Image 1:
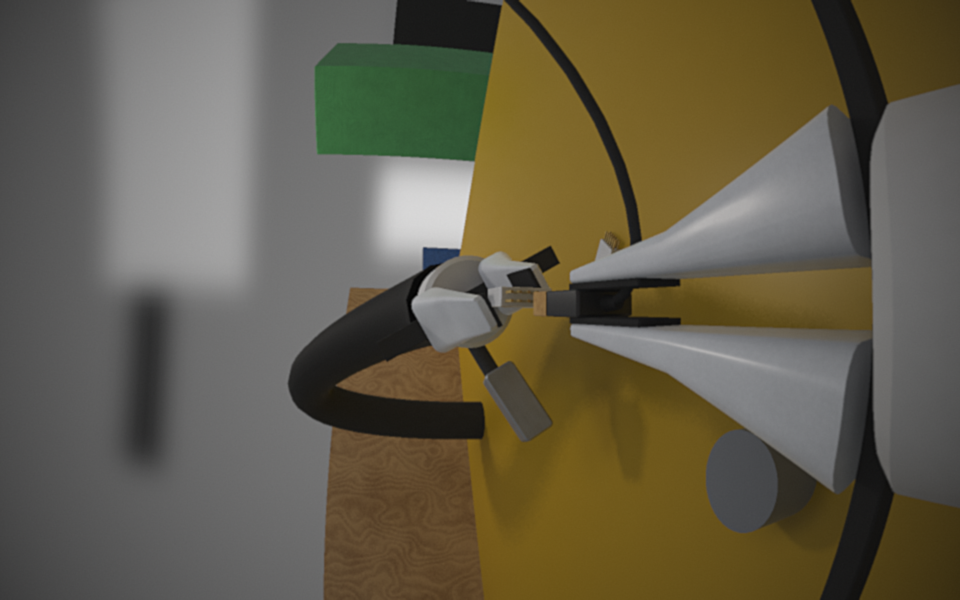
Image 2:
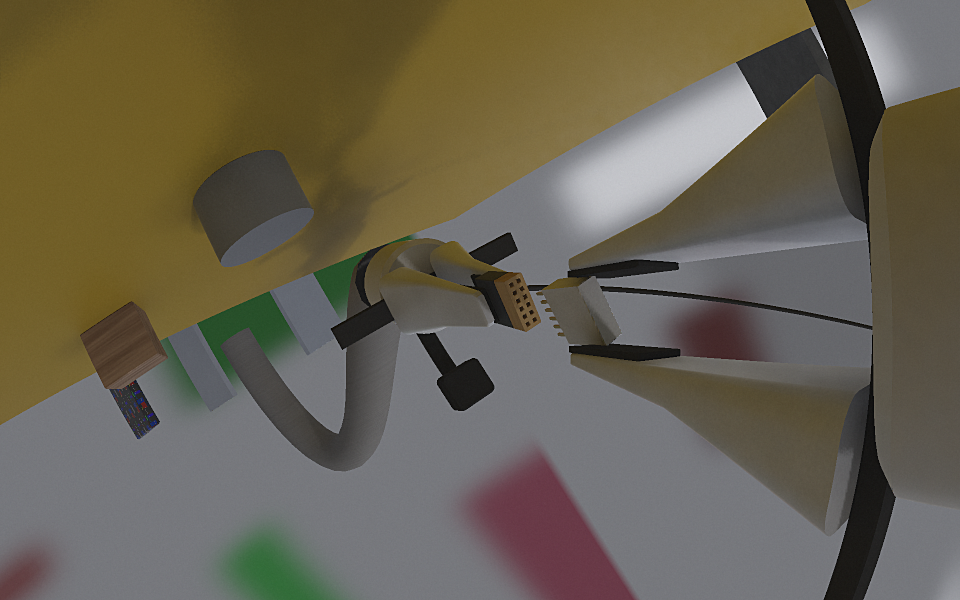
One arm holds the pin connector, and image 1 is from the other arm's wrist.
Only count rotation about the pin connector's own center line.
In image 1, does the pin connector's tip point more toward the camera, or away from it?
Toward
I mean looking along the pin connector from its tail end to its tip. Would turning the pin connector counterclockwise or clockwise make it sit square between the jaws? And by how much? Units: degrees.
Clockwise, 30°
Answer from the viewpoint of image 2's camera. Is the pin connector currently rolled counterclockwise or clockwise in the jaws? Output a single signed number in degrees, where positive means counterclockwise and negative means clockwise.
30
